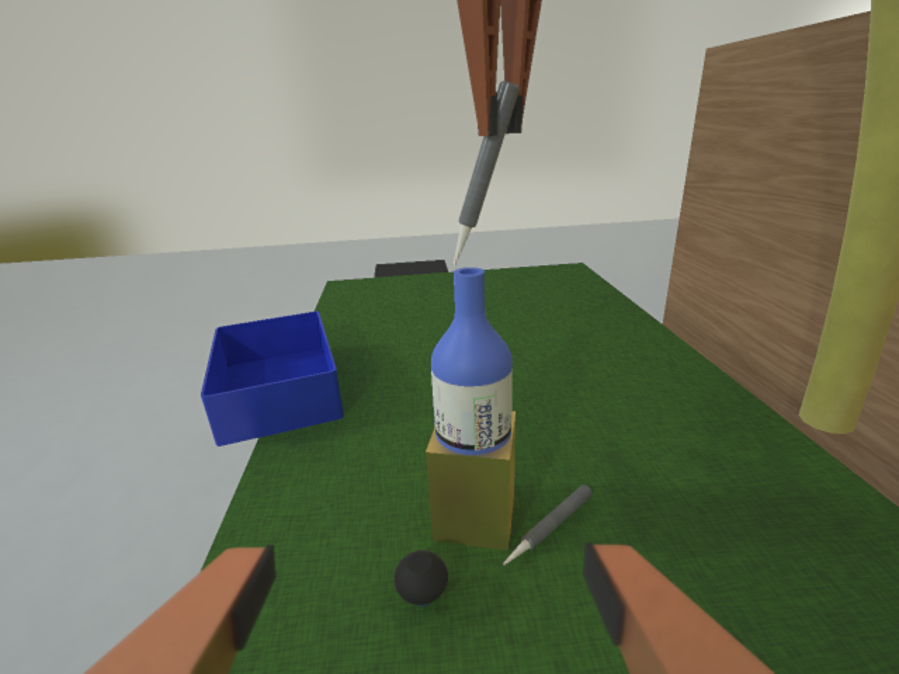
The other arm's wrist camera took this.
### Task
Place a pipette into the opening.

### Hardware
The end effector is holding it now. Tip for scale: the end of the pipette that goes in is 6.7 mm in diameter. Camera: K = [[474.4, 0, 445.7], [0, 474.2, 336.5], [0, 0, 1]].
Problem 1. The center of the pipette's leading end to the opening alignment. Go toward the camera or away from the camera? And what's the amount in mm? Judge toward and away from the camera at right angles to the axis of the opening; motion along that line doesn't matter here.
Can't tell exactly from this view: probably between 0.0 mm and 13.0 mm away. A closer look or another angle would help.

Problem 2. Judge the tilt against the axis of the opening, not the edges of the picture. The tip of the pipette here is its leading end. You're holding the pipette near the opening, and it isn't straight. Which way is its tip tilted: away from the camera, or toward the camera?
toward

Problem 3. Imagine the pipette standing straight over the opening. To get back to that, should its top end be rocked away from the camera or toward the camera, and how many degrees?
Toward the camera, 4 degrees.

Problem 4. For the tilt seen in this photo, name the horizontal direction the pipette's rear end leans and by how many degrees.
Right, 19°
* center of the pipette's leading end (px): x=454, y=265
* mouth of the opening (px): x=469, y=271
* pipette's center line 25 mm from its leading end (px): x=467, y=223
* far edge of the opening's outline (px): x=468, y=268
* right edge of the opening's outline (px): x=478, y=271
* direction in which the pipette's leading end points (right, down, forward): [-0.29, 0.90, 0.34]
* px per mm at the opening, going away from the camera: 0.5
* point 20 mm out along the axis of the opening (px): x=468, y=238
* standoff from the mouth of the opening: 5.4 mm
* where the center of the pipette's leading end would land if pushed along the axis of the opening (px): x=454, y=274
